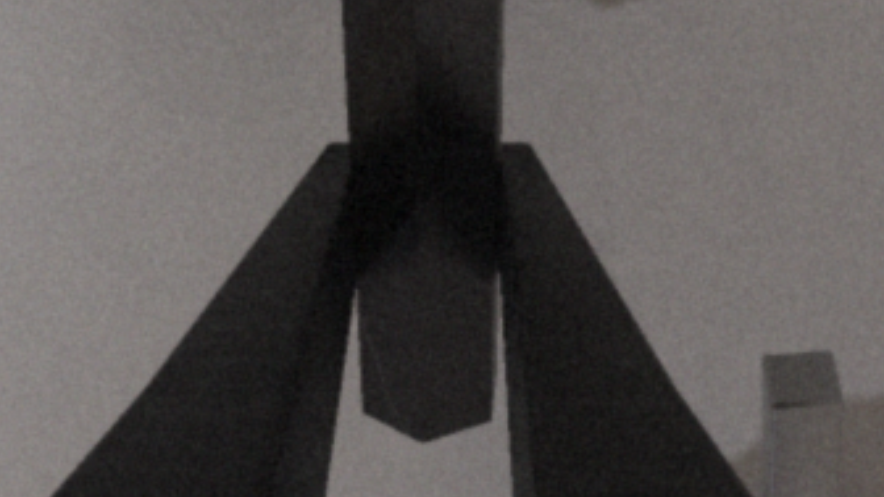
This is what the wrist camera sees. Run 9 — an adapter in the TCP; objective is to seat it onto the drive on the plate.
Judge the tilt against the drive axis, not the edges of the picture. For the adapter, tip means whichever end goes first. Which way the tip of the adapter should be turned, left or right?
It should be turned to the right.
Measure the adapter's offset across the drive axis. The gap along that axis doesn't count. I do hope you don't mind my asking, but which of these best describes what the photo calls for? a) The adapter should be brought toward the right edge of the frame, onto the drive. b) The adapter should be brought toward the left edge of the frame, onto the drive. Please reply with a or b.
a
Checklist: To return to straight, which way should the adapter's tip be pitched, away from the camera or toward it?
The tip should be pitched 6° away from the camera.
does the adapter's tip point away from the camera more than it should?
no
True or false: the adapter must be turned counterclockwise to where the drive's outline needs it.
True
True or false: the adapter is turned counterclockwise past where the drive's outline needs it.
False
